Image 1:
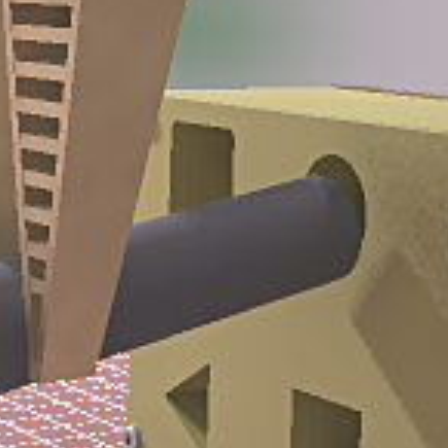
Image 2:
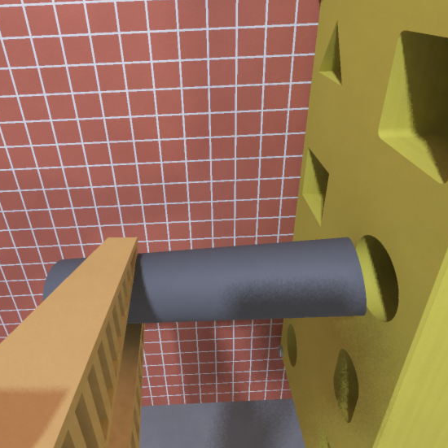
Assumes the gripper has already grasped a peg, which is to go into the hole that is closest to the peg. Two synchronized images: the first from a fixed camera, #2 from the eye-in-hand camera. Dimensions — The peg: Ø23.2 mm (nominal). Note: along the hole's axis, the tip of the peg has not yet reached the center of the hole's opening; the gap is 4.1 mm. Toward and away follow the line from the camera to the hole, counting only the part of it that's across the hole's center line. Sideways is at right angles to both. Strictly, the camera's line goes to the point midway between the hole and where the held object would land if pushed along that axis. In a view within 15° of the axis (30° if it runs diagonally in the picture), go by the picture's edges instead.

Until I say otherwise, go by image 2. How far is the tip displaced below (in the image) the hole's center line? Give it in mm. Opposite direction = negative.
-0.8
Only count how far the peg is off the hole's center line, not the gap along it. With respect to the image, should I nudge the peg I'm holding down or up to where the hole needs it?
down
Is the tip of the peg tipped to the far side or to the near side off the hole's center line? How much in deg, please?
13.0° to the near side
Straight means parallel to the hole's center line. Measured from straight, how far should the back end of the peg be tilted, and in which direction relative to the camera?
13.0°, toward the camera
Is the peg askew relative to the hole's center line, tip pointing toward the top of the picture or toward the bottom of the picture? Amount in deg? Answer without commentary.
0.8° up
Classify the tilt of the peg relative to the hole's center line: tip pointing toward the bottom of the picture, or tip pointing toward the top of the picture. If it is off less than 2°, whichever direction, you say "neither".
neither
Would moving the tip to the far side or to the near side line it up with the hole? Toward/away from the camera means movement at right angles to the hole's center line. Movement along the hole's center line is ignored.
near side
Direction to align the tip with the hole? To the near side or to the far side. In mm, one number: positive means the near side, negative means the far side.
3.7
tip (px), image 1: x=322, y=228
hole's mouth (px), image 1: x=332, y=211
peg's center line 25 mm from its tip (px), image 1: x=237, y=254
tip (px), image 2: x=354, y=274
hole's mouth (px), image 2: x=374, y=276
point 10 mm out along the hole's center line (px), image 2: x=341, y=278
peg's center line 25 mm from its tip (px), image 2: x=273, y=279
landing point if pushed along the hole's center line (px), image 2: x=367, y=274
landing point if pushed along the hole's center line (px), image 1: x=337, y=227
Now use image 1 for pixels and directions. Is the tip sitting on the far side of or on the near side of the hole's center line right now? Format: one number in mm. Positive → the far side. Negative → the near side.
-1.7
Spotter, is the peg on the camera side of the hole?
Yes
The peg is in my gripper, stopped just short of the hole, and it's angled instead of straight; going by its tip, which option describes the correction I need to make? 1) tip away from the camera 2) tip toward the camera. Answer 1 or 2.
2
